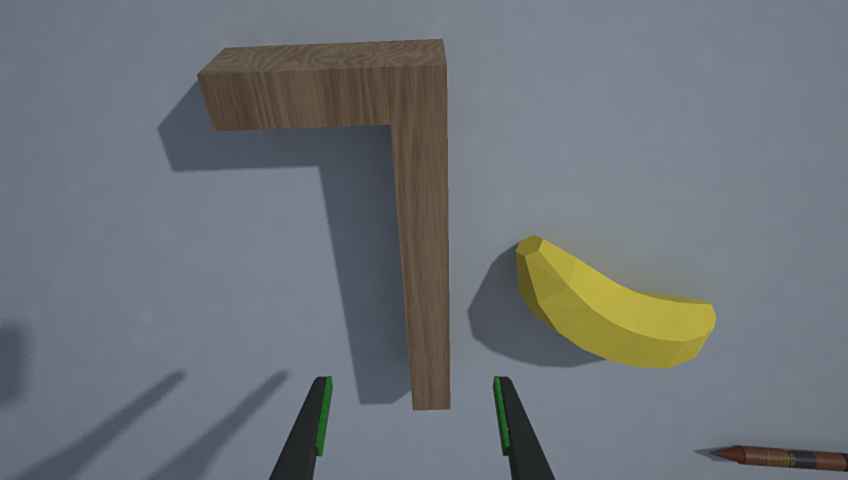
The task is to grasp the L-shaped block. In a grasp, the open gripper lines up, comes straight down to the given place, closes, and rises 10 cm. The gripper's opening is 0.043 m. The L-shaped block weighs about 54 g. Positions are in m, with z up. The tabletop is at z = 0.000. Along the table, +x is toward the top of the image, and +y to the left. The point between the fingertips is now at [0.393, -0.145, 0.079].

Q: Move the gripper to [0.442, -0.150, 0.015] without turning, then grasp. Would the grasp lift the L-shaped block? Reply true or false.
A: false

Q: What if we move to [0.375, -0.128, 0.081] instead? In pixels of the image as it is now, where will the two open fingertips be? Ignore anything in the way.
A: [278, 427] and [429, 426]

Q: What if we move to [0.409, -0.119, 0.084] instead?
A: [214, 352] and [393, 352]

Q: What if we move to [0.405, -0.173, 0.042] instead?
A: [434, 258] and [571, 258]

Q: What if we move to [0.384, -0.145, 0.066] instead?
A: [341, 365] and [485, 365]

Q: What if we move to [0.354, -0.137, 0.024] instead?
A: [341, 331] and [449, 331]

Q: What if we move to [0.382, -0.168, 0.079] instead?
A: [419, 404] and [573, 403]

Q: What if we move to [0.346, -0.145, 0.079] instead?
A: [347, 476] and [481, 475]
